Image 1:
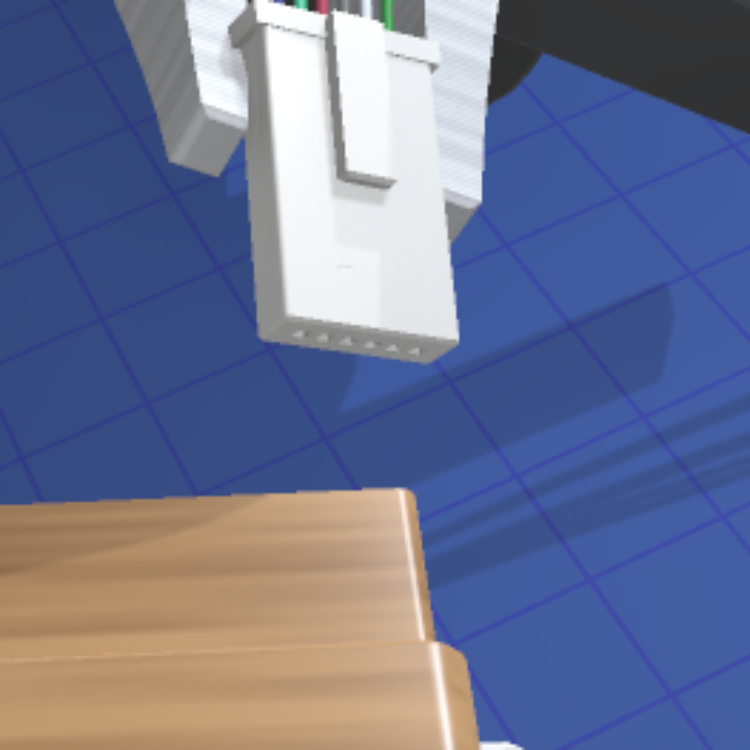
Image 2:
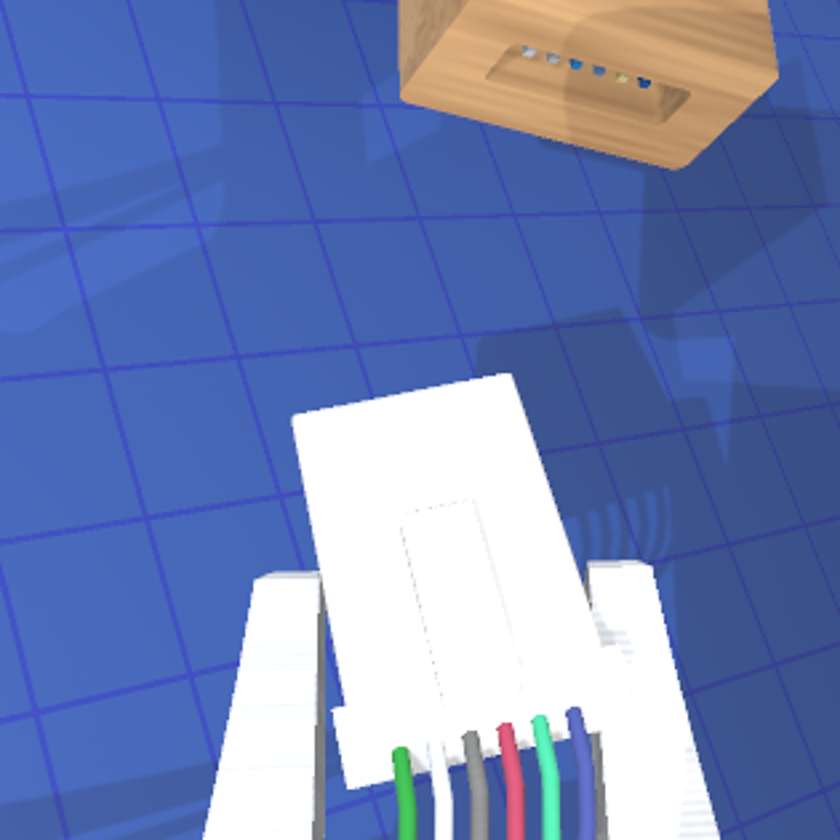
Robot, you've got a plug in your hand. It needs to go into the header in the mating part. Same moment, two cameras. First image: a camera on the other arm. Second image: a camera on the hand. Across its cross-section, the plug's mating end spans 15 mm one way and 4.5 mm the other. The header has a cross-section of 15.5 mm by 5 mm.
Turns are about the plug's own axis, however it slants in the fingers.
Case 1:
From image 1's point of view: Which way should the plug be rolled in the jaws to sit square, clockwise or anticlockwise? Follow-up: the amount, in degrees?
anticlockwise, 3°
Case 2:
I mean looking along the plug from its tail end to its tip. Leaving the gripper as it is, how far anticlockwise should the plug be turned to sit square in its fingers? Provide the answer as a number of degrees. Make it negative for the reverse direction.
-3
